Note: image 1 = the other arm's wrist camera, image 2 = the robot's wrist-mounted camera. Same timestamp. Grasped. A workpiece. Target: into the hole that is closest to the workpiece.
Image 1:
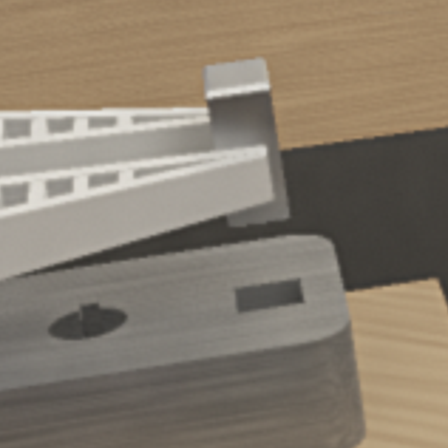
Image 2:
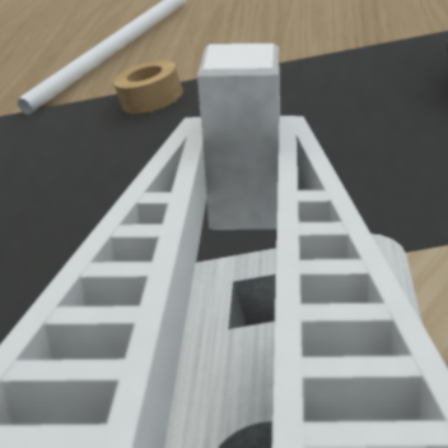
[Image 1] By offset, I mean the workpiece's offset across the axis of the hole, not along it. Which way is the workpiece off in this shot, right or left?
It's off to the right.
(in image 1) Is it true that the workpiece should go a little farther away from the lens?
Yes
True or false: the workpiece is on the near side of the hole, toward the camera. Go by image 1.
True
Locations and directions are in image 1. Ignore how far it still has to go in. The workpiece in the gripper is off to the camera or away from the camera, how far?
To the camera, 0.8 mm.
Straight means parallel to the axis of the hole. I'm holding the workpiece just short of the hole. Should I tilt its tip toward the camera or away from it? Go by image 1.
Toward the camera.
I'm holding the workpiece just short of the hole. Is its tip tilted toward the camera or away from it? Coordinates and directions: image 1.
Away from the camera.
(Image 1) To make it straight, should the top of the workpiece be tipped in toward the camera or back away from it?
It should be tipped 11 degrees back away from the camera.
